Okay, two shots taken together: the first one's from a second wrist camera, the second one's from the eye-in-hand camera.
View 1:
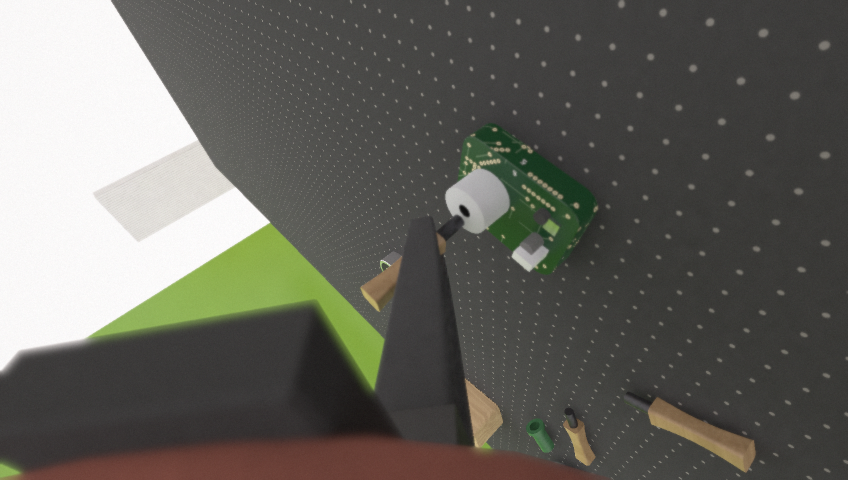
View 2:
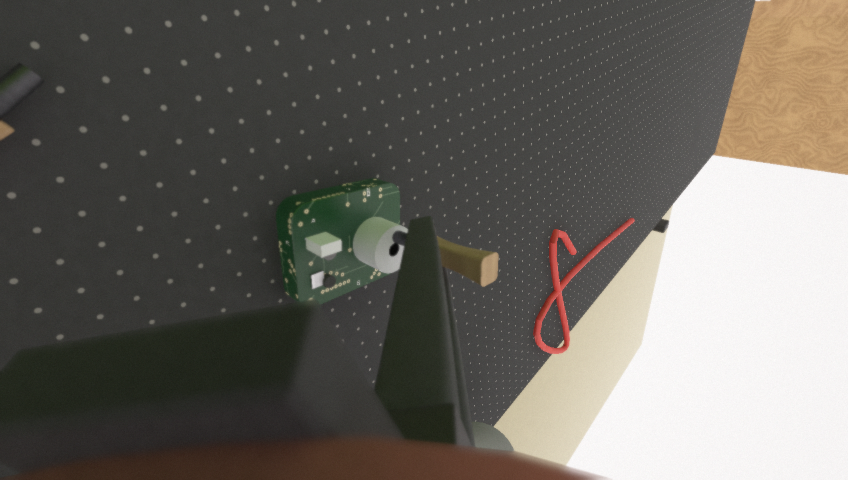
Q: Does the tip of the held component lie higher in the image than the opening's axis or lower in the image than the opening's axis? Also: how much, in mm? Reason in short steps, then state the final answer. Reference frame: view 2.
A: Tip at x=397, y=236, opening at x=394, y=249
Gap along the axis ≈ 0.7 mm
Pushed straight in, it lands at x=395, y=236
Its miss has a component of 13.2 px toward the top of the picture
Scale that way ≈ 3.04 px/mm
Offset = 13.2 / 3.04 = 4.3 mm
Answer: 4.3 mm higher
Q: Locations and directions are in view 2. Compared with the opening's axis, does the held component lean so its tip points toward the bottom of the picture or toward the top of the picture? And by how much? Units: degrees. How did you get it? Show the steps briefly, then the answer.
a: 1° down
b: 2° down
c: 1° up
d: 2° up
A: Tip at x=397, y=236
30 mm back along its center line: x=467, y=261
If it were straight, that would be at x=469, y=267
The difference has a component of 4.3 px toward the top of the picture
At about 3.57 px/mm, that's 4.3 / 3.57 = 1.2 mm
Its rear end leans asin(1.2 / 30) = 2° that way, so its tip points toward the bottom of the picture
Answer: b
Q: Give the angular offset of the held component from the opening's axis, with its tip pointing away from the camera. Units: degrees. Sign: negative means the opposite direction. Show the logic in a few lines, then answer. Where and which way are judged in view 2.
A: If it were straight, the held component would be seen about 48° from end-on
It's seen about 44° from end-on
Its rear end leans 48 - 44 = 4° nearer to the camera, so its tip points further from the camera
Answer: 4
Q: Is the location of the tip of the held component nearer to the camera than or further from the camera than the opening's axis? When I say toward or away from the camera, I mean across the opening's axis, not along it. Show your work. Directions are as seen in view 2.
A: View 2: tip at x=397, y=236, opening at x=394, y=249
View 1: tip at x=459, y=219, opening at x=464, y=211
Let g be the gap along the axis, d the offset away from view 2's camera, and s the offset downward in view 2
s ≈ -4.3 mm
In view 2 it looks -0.9 mm out along the axis: 0.75 g + 0.67 d + 0.01 s = -0.9
In view 1 it looks 1.3 mm across the axis (down is positive): -0.99 d + 0.16 s = 1.3
Solving: g = 0.7 mm, d = -2.0 mm
Answer: nearer
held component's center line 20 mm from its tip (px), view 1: x=414, y=260
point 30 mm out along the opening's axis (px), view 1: x=389, y=269
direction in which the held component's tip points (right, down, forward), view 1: [0.71, -0.62, 0.34]
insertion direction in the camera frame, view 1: [0.73, -0.56, 0.39]
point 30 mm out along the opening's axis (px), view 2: x=465, y=282
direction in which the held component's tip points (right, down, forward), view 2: [-0.71, -0.24, 0.67]
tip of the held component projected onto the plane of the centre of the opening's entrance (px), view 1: x=461, y=218
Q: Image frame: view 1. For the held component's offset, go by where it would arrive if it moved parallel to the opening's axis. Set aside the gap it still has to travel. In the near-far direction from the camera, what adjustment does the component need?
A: Move it nearer the camera.
